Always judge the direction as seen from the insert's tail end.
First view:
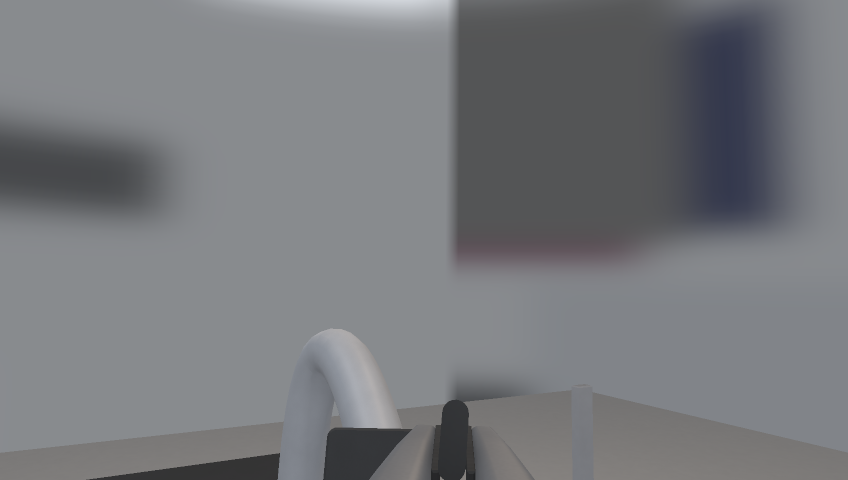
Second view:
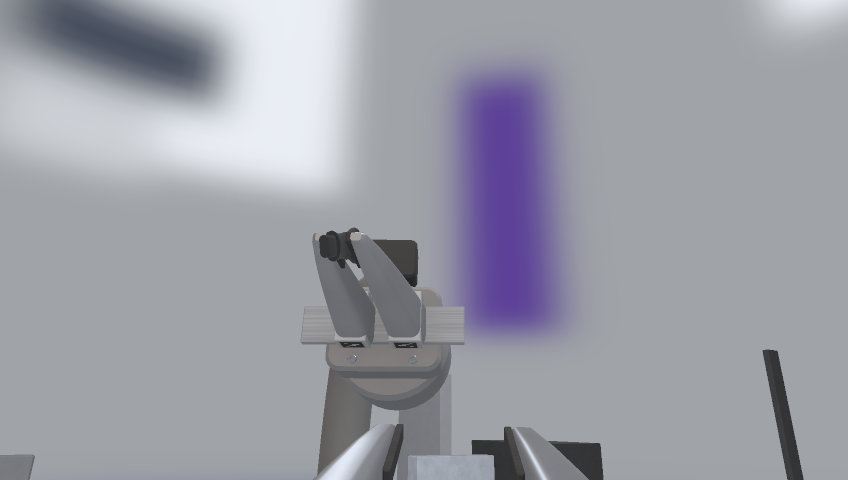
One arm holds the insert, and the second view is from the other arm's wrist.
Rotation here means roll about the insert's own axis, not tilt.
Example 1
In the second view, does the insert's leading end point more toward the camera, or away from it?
toward
